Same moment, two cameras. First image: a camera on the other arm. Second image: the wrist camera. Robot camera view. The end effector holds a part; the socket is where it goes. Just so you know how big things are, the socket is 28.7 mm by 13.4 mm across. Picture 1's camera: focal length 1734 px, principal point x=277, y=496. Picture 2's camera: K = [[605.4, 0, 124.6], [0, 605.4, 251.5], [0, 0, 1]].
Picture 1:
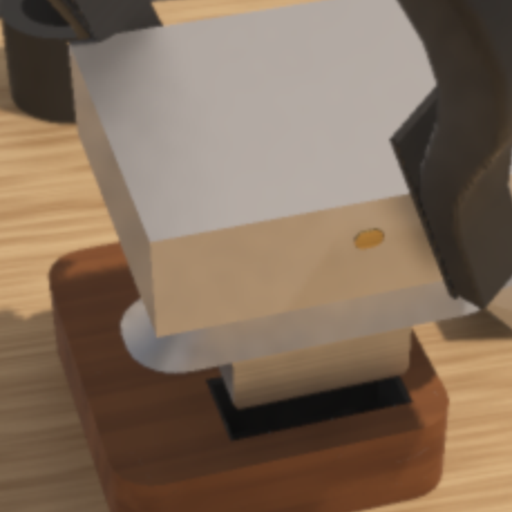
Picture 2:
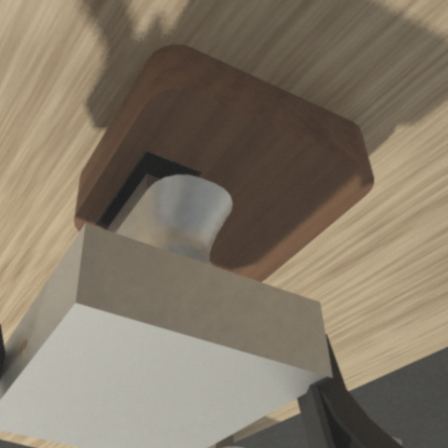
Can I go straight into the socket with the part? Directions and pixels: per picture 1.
Yes. It's lined up and straight, so push it straight in.
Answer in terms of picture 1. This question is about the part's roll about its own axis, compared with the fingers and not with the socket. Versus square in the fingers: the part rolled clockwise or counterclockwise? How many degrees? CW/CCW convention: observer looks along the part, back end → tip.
Clockwise, 29°
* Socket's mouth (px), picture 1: x=308, y=390
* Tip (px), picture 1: x=309, y=365
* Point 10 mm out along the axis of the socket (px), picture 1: x=309, y=343
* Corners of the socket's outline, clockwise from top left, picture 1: x=210, y=381, x=379, y=346, x=407, y=400, x=233, y=437
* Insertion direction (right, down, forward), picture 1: [0.00, 0.69, 0.72]
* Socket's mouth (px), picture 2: x=145, y=200
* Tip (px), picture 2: x=144, y=216
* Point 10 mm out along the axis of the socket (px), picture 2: x=144, y=230
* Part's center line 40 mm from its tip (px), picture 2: x=137, y=363
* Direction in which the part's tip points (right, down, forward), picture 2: [0.06, -0.79, 0.60]
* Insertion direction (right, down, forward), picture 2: [0.05, -0.79, 0.61]
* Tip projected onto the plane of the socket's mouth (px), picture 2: x=145, y=200
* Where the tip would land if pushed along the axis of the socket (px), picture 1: x=309, y=390
